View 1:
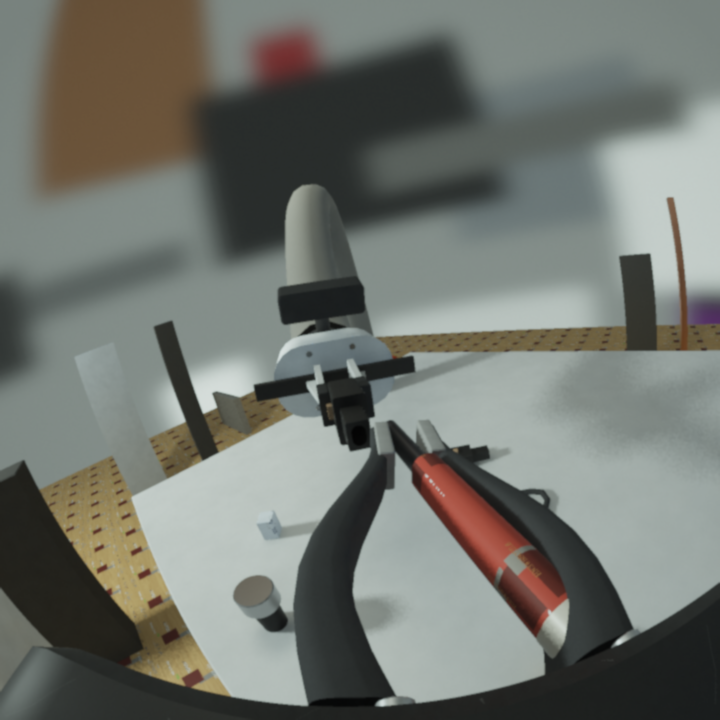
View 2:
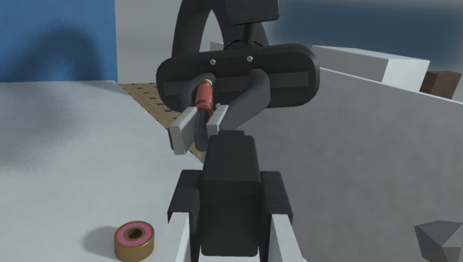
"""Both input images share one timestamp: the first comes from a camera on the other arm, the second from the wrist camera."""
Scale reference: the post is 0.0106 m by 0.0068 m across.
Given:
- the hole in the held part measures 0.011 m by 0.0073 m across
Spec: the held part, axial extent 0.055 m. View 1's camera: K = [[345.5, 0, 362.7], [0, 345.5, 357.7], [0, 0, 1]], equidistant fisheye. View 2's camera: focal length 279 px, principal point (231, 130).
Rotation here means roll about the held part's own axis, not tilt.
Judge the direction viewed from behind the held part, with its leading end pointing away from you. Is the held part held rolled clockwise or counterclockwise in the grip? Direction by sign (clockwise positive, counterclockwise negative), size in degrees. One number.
0
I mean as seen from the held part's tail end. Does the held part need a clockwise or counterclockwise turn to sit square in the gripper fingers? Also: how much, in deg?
0 degrees
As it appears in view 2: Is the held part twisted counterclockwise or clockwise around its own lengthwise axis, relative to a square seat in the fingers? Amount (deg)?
0 degrees
